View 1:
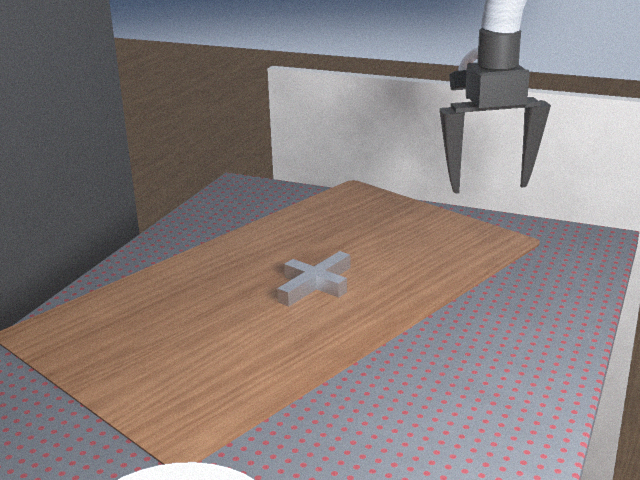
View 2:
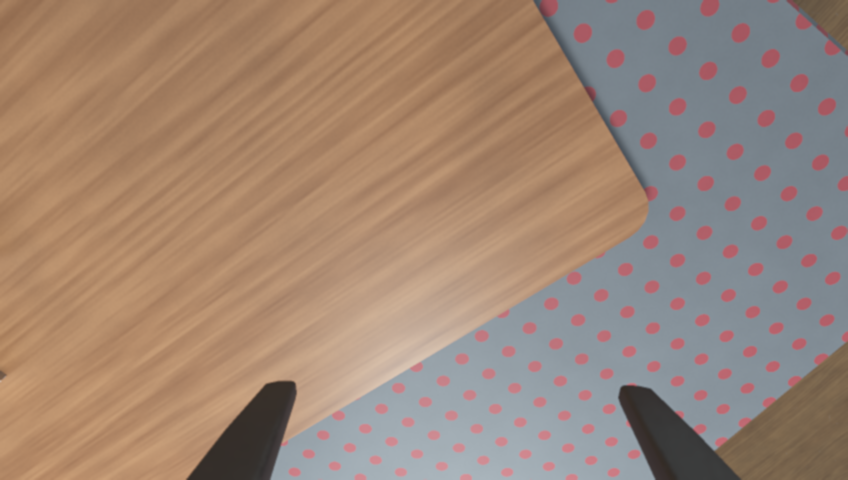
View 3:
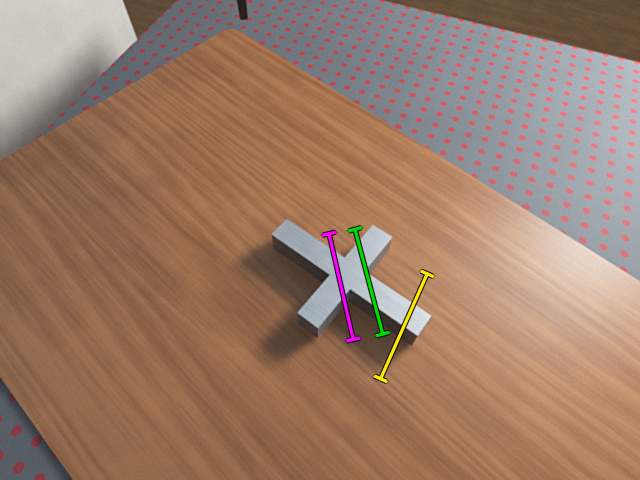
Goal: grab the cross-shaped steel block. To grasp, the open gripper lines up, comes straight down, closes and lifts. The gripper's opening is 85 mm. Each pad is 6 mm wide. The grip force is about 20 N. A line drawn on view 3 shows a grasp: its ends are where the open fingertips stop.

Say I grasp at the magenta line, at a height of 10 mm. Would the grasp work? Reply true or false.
false
